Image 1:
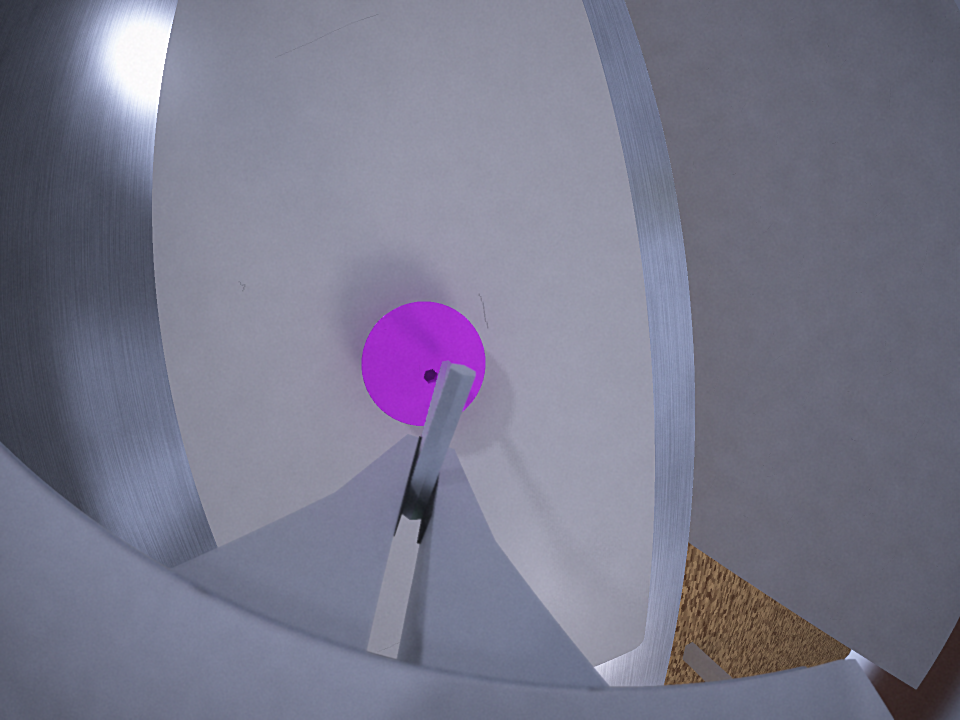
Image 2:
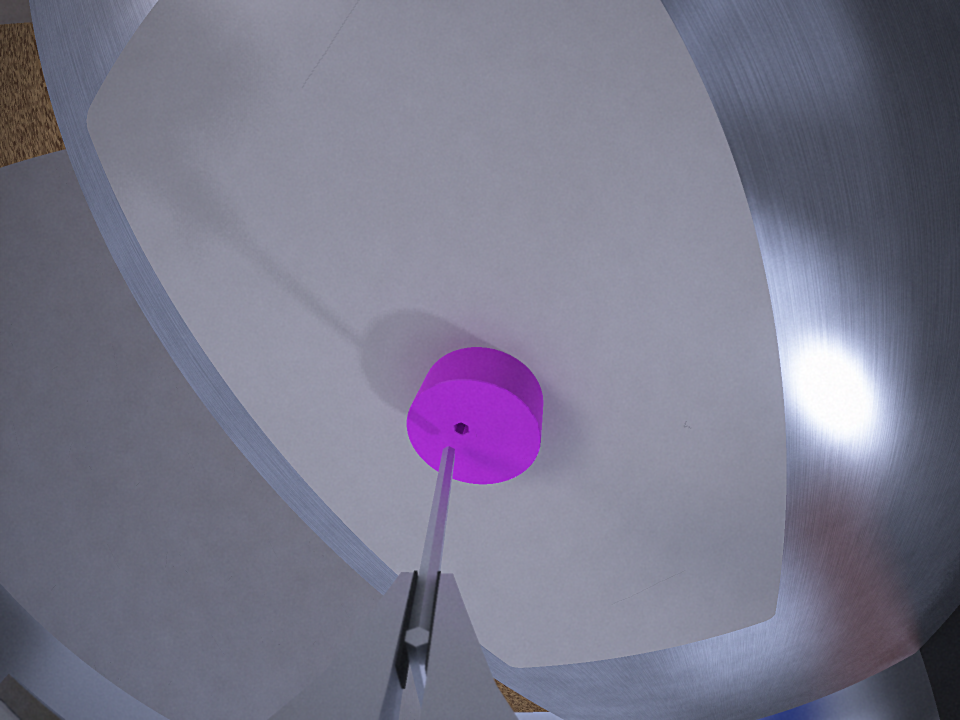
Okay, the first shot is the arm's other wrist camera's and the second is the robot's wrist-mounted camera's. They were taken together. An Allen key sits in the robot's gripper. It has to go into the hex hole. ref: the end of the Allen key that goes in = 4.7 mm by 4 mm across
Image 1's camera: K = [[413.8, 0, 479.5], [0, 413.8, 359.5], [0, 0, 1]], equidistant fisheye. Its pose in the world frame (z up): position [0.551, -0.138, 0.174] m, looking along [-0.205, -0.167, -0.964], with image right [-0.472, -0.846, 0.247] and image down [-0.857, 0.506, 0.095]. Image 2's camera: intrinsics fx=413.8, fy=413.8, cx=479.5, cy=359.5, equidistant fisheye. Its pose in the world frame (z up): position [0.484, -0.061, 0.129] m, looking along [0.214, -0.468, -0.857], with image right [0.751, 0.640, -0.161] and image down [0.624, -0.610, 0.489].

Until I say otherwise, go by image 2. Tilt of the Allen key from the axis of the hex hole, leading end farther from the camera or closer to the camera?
Farther

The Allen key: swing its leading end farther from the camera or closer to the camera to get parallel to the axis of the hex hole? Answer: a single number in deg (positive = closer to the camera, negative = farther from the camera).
18.3

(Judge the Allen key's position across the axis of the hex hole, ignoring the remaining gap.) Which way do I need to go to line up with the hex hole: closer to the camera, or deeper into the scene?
Closer to the camera.

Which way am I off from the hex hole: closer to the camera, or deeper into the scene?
Deeper into the scene.

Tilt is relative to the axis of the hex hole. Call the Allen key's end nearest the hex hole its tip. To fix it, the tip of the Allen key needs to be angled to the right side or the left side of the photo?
It needs to be angled to the right side.

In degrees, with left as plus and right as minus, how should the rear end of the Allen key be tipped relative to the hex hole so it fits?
+4.1°
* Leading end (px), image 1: (446, 365)
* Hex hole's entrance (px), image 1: (430, 376)
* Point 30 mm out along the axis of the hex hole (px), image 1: (443, 389)
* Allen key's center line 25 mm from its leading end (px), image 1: (440, 392)
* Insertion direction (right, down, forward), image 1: [-0.25, -0.09, 0.96]
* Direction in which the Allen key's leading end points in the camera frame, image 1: [0.00, -0.31, 0.95]
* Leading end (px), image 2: (449, 451)
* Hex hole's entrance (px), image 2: (461, 429)
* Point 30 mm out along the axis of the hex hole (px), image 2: (440, 493)
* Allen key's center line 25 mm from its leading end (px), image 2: (443, 489)
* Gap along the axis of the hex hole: 6 mm
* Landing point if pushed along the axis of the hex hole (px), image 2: (452, 440)
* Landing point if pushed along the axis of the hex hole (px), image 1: (444, 364)
